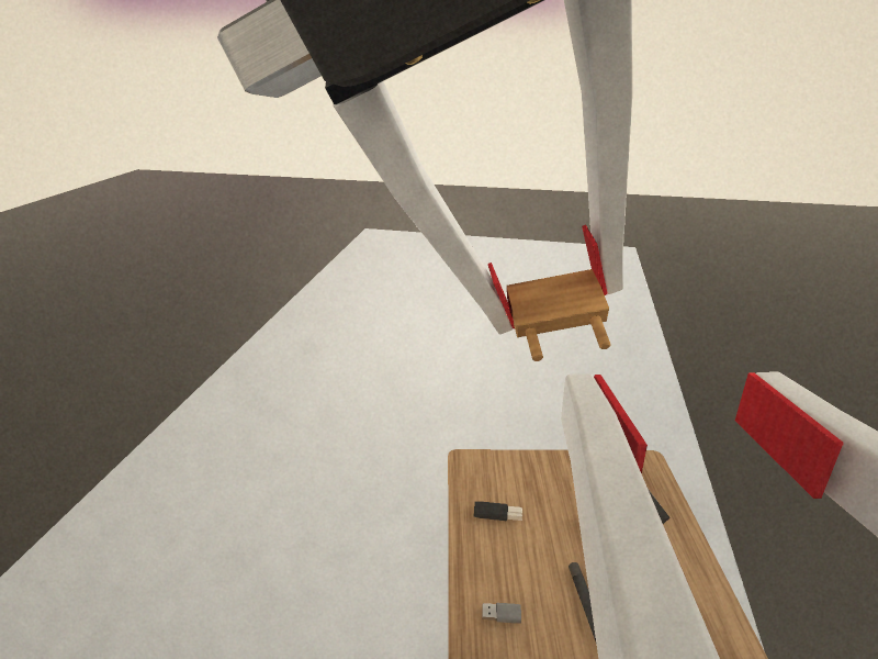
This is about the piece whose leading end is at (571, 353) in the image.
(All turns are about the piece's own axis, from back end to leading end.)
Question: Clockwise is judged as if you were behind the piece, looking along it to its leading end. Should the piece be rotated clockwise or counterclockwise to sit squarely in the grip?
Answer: clockwise
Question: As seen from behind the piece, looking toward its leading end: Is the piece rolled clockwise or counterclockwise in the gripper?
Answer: counterclockwise
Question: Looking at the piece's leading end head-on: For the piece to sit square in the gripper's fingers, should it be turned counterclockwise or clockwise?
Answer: counterclockwise
